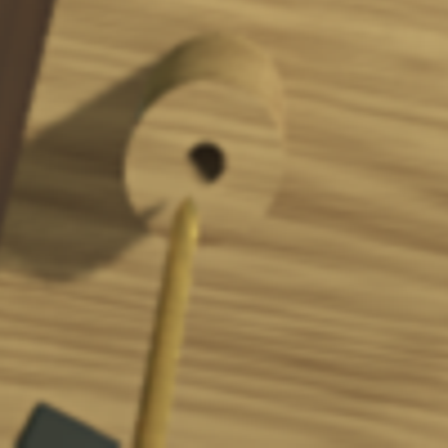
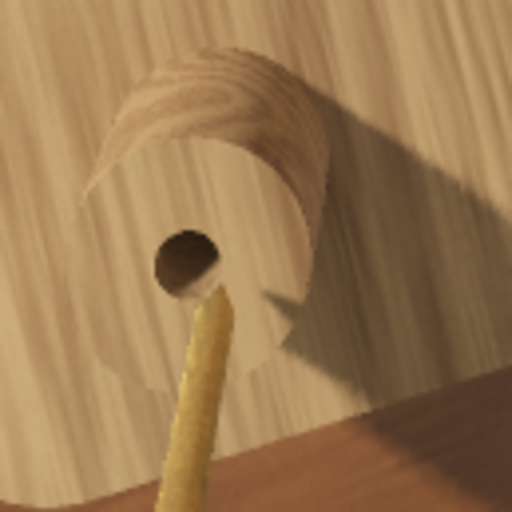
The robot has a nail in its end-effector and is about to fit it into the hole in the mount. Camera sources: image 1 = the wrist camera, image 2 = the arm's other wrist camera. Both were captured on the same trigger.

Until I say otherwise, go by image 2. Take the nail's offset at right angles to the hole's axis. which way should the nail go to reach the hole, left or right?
left
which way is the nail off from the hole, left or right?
right
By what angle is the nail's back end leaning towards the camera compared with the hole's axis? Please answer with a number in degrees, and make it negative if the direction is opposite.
1
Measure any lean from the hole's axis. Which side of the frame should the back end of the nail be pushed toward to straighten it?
Left
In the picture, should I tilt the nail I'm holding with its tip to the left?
No
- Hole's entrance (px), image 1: [205, 163]
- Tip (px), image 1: [189, 196]
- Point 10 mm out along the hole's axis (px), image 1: [198, 211]
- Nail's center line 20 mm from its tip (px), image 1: [169, 319]
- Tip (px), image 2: [221, 285]
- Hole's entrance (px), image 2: [187, 264]
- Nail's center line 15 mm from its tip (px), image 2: [195, 426]
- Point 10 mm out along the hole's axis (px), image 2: [161, 353]
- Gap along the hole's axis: 2 mm
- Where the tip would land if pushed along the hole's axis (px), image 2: [225, 267]
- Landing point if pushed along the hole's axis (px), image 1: [191, 186]
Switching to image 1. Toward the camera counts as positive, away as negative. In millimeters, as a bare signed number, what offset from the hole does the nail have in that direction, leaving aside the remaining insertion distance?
-2
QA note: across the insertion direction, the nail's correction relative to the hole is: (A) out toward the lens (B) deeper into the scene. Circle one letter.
A
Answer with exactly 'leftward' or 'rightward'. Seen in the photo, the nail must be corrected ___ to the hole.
rightward
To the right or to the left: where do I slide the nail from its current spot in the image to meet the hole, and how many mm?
To the right, 1 mm
